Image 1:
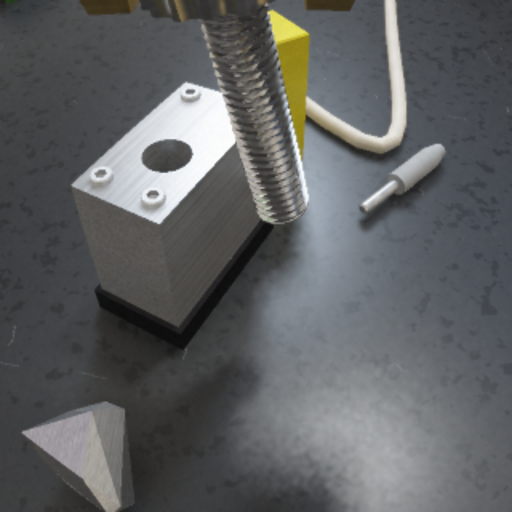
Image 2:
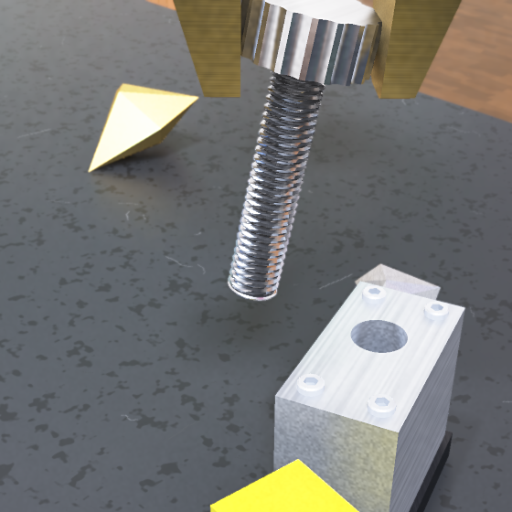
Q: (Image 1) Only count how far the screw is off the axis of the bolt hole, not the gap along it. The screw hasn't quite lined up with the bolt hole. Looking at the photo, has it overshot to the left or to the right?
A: It has overshot to the right.
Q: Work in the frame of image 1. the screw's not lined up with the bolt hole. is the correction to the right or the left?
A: to the left
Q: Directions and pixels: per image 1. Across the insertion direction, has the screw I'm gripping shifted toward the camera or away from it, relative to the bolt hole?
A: It has shifted toward the camera.
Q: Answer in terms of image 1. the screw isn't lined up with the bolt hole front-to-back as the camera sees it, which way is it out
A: forward, toward the camera
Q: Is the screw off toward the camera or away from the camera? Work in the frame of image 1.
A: toward the camera
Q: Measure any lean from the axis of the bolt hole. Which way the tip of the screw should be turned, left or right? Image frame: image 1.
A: It should be turned to the left.
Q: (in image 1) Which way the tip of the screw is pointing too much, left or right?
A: It points too much to the right.
